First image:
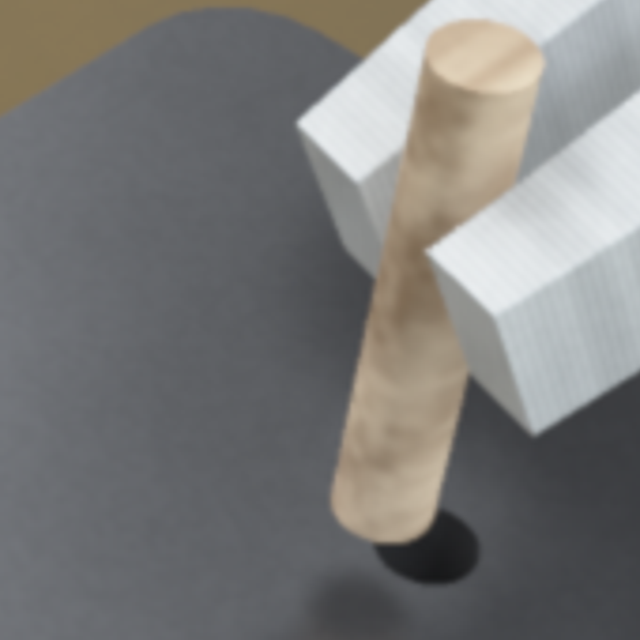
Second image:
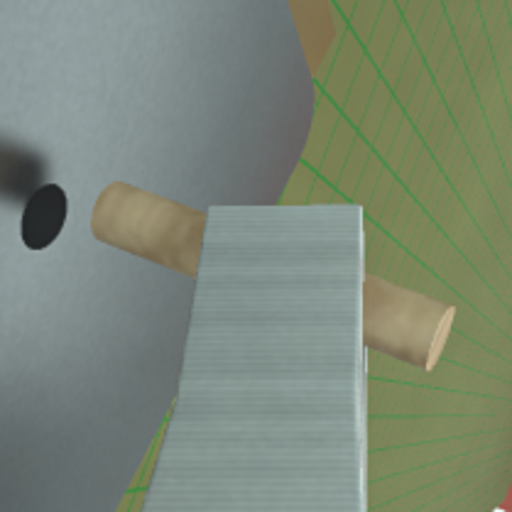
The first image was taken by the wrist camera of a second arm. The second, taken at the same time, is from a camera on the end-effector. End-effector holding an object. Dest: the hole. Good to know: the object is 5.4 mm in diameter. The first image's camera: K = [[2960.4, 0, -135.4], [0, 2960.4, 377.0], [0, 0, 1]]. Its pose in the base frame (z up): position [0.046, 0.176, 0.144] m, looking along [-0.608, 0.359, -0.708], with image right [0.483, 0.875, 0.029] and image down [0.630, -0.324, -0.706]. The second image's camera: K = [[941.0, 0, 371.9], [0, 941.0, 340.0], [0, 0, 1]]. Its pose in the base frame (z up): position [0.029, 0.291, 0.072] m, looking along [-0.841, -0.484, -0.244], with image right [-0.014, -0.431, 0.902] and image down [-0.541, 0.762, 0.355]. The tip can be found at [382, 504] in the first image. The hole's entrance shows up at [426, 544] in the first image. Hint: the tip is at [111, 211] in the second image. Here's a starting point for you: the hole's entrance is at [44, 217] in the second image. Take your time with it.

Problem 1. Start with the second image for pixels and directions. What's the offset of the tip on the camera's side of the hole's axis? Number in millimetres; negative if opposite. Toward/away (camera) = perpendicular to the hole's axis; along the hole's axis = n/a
-2.2
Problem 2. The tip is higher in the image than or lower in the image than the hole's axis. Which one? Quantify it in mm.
higher, 2.5 mm
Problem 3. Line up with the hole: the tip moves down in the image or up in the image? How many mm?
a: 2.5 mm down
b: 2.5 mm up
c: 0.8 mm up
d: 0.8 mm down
a
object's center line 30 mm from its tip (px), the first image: [482, 61]
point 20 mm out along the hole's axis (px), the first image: [492, 275]
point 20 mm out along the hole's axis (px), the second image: [253, 299]
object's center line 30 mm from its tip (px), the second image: [436, 336]
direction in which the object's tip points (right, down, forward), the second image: [-0.90, -0.36, 0.24]
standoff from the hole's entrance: 4.2 mm
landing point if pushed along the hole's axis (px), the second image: [69, 195]
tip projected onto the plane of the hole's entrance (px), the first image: [370, 557]
